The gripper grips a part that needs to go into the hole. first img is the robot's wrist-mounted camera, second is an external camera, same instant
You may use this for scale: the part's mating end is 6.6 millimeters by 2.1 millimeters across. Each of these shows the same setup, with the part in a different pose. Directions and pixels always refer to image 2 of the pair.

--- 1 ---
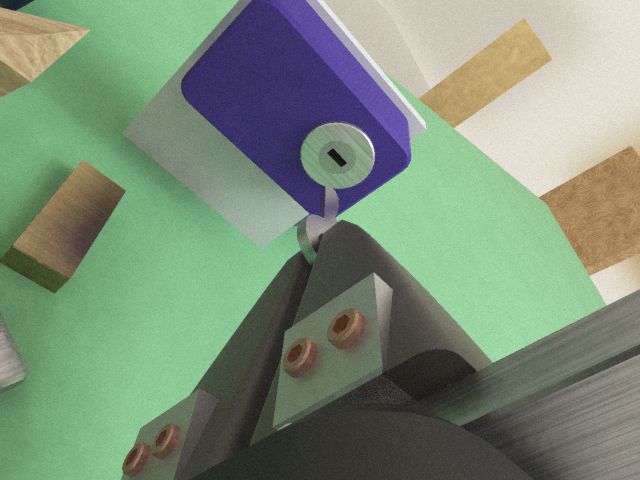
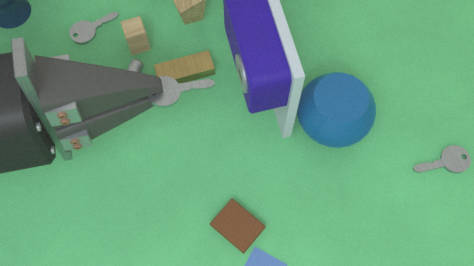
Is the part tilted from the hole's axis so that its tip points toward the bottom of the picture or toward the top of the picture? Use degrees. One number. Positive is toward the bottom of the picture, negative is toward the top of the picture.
2.9
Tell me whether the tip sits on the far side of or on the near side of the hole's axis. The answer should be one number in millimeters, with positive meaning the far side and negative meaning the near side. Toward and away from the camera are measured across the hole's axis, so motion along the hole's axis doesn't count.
1.3
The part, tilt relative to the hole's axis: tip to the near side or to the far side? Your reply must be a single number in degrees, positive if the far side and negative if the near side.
4.8
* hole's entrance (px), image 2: [240, 73]
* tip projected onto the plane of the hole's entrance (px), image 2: [240, 77]

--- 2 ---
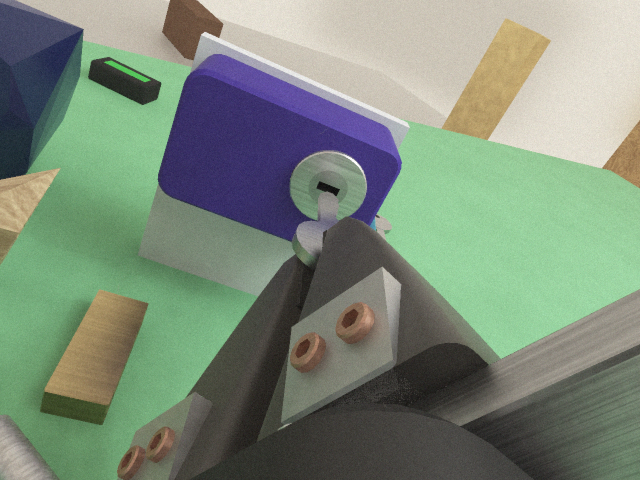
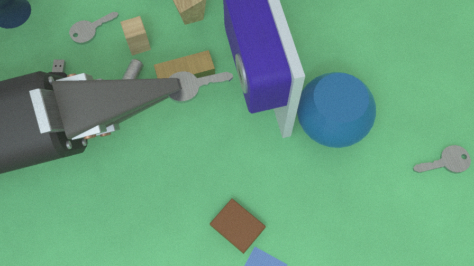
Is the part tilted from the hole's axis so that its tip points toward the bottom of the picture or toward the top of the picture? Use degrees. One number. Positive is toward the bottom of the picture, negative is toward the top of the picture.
0.0
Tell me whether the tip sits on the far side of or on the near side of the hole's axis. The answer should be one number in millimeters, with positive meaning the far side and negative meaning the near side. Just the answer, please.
-0.1
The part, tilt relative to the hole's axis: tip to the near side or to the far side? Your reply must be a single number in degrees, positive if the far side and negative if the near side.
-0.2
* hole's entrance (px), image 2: [240, 73]
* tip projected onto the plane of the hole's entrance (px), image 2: [240, 74]
